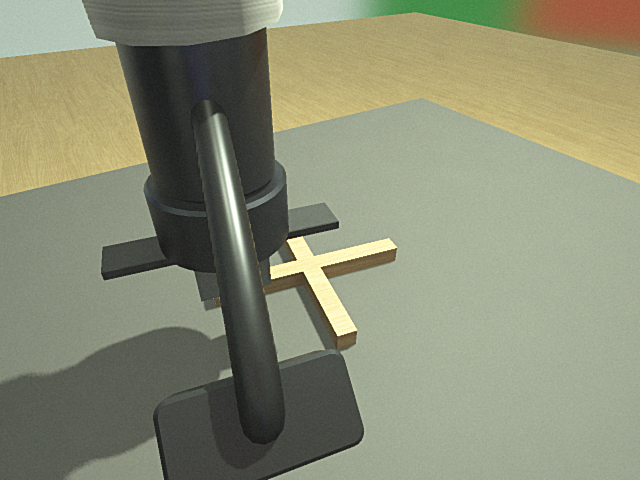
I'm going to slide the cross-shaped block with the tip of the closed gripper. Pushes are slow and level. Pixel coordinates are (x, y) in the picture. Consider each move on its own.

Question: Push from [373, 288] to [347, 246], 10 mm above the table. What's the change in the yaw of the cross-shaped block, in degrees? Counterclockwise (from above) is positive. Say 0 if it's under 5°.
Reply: 19

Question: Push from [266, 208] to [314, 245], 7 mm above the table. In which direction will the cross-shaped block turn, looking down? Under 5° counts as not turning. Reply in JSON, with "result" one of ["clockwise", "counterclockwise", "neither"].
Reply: {"result": "clockwise"}

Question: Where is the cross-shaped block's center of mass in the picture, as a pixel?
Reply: [308, 270]

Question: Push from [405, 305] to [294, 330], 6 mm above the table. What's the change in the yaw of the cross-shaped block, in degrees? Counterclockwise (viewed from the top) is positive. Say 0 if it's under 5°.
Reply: -30

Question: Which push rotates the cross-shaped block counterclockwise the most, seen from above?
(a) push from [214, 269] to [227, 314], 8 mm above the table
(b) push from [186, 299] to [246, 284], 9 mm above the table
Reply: (a)

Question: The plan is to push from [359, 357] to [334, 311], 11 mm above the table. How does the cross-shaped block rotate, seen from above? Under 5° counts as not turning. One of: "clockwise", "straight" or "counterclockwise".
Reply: straight

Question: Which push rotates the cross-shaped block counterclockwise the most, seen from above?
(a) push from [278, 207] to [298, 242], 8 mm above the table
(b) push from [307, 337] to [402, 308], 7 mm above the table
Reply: (b)

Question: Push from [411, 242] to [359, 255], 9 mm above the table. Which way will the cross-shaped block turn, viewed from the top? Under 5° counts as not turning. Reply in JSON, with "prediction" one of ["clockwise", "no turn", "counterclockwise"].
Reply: {"prediction": "no turn"}

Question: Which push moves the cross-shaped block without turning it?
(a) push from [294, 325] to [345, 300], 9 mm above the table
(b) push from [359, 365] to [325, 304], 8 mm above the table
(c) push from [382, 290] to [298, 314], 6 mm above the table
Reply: (b)

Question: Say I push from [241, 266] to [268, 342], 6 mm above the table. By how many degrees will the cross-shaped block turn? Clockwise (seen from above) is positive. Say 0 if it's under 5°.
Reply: -44
